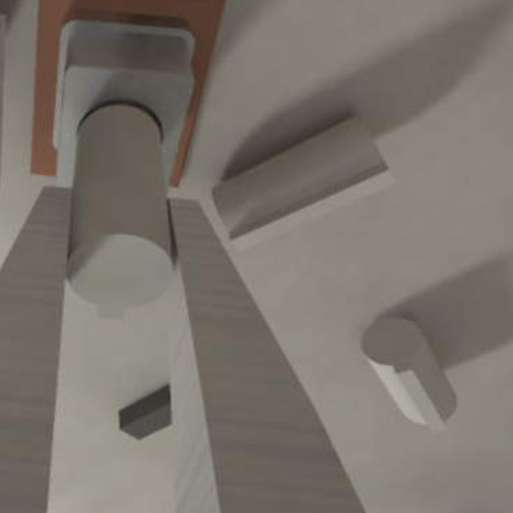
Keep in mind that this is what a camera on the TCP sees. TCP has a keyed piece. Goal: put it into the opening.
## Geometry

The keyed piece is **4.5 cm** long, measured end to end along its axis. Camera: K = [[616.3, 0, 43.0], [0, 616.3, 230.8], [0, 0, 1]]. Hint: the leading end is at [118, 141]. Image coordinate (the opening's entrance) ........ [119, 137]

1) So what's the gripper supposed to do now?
It's lined up and straight, so slide it straight in.
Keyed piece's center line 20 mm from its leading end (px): [118, 193]
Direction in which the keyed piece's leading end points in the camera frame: [0.09, -0.67, 0.74]
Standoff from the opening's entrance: 0.20 cm
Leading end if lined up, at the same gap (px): [119, 142]
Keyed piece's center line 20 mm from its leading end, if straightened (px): [118, 192]
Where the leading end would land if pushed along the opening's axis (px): [118, 137]
